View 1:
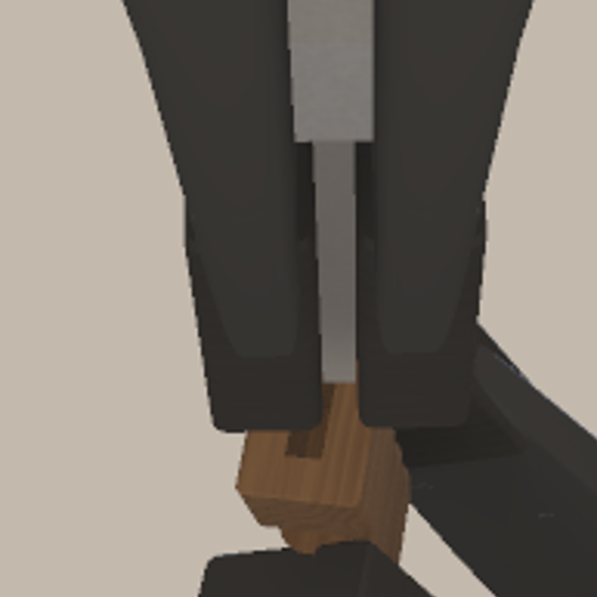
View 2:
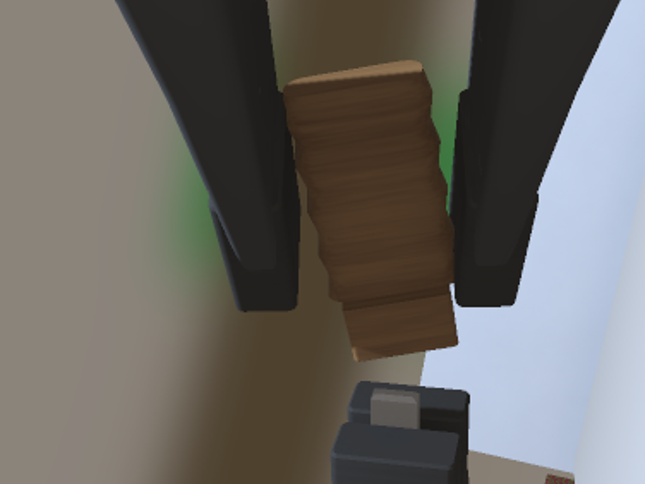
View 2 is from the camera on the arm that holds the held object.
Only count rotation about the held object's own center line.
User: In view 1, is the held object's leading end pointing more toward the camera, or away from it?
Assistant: toward
